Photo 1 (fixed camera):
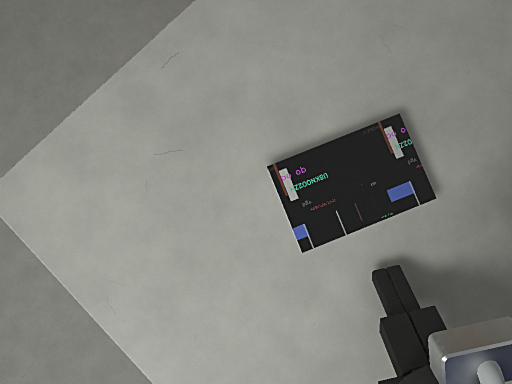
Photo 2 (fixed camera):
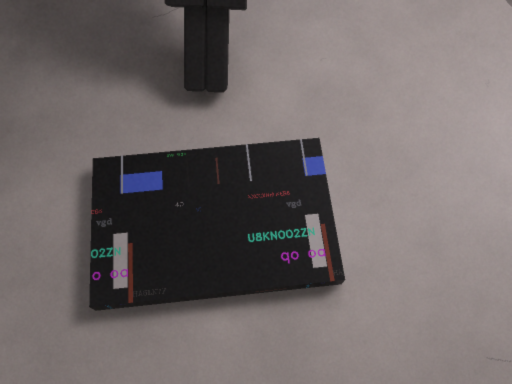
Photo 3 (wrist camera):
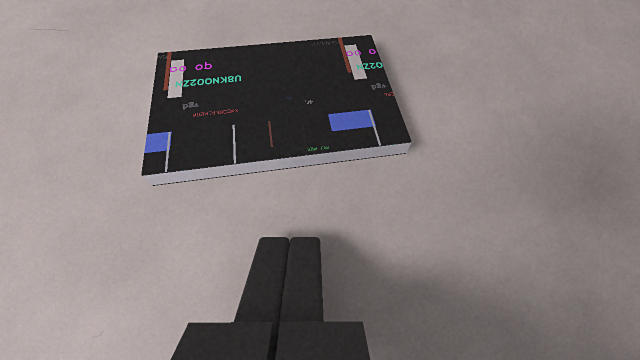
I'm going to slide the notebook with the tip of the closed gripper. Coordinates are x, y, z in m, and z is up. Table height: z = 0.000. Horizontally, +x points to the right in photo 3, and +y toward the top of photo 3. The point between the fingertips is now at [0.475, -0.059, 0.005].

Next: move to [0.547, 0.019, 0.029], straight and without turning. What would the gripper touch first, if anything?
Nothing

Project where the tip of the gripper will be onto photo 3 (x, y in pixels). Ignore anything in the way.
[432, 92]

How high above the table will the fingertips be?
0.029 m
